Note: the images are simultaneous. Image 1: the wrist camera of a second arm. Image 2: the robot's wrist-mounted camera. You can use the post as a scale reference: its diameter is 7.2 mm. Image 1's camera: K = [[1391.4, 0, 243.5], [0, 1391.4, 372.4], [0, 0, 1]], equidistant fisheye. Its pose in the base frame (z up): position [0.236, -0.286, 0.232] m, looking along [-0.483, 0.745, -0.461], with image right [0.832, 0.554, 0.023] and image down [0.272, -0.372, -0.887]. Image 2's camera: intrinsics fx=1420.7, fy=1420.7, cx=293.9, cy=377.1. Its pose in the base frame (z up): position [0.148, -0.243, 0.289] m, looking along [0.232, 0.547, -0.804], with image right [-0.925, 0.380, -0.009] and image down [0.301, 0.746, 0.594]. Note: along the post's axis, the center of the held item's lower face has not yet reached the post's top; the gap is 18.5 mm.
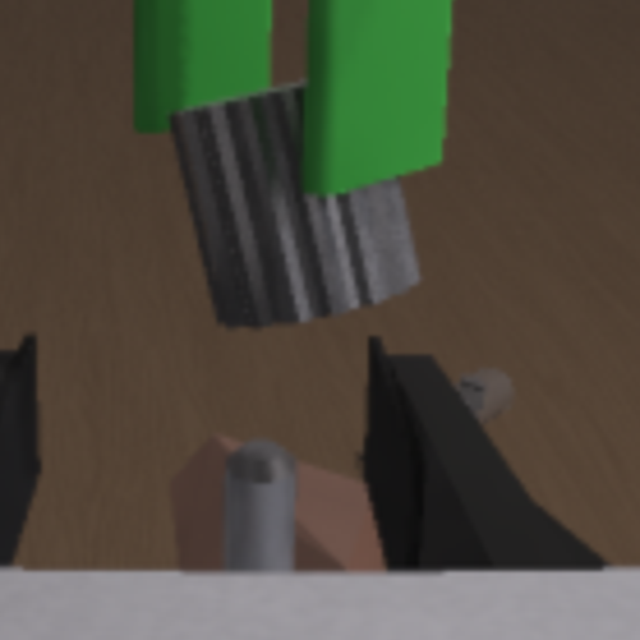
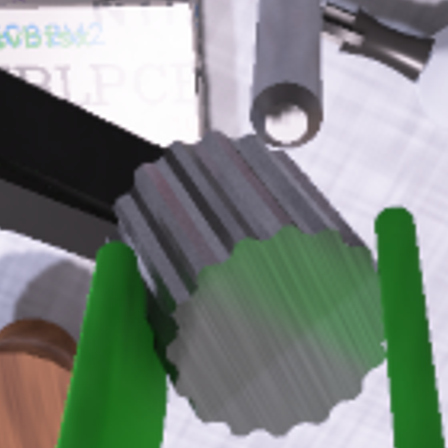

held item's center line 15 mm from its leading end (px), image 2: (267,310)
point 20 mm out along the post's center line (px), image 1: (267,263)
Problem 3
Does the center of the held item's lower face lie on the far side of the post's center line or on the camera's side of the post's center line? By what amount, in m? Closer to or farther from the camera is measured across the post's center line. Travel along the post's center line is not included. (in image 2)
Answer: far side, 0.0018 m
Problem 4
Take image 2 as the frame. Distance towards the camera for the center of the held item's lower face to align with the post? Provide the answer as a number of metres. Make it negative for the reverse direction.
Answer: 0.0018
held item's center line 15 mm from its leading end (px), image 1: (281,135)
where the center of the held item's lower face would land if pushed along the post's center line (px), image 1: (309,474)
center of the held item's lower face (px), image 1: (318,298)
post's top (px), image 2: (286,123)
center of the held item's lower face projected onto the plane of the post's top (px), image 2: (223,134)
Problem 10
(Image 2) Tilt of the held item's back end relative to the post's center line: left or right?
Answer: right
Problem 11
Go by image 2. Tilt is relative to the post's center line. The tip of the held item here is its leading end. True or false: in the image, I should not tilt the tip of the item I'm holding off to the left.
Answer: True
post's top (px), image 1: (261,450)
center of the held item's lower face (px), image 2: (212,230)
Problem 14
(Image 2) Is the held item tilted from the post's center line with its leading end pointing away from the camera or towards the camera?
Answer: away
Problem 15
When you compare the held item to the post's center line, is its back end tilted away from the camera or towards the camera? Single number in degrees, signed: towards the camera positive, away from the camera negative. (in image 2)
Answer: 6
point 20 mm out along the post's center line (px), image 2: (283,227)
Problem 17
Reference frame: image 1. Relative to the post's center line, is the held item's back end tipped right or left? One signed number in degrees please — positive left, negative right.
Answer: 15
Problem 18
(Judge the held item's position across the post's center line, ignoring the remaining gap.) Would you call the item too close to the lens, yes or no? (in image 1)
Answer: Yes
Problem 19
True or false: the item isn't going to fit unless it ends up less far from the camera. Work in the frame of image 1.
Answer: False
